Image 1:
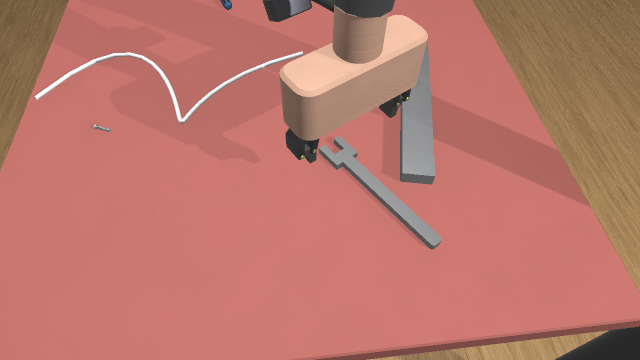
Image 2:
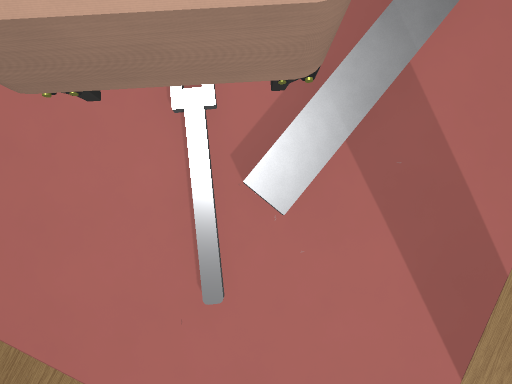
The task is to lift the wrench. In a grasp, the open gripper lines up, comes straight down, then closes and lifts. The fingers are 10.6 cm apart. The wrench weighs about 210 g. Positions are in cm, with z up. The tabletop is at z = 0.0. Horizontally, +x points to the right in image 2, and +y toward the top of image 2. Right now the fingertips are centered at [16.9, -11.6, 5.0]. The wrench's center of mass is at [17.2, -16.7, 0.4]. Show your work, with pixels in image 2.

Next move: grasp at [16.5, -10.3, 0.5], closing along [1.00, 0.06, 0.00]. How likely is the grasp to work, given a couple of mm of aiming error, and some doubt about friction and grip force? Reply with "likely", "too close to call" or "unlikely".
Open fingertips: [123, 90] and [262, 83]
Their height above the table: 0.5 cm
Way in: clear.
The fingers overlap it by 0.4 cm from their tips.
Width at the pads: 3.3 cm
Once gripped, the pads press on it head-on.
Weight: about 210 g
Center of mass: [201, 170], 6.3 cm horizontally from the middle of where it's gripped
The pads can hold that.
Answer: likely
